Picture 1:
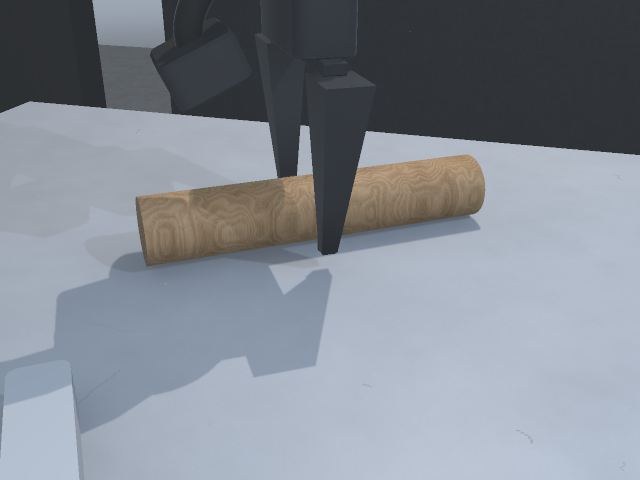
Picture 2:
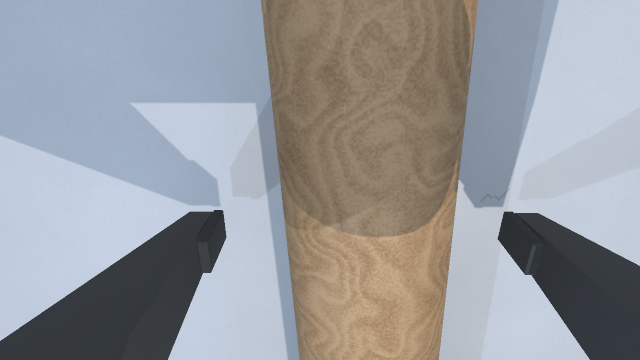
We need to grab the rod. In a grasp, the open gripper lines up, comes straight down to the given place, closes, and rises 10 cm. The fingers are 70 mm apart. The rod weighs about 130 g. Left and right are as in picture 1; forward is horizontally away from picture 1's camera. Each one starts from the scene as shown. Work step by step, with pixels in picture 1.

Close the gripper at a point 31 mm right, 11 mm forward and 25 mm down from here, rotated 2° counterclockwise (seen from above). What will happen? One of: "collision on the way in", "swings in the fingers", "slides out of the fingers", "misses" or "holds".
Open fingertips: (337, 227) and (381, 278)
Their height above the table: -15 mm
Way in: a finger hits the table at (330, 206).
Answer: collision on the way in

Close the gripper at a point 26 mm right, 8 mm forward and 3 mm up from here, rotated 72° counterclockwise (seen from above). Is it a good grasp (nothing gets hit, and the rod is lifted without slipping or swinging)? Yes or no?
Open fingertips: (291, 210) and (412, 211)
Their height above the table: 13 mm
Way in: a finger hits the rod at (289, 178).
Answer: No
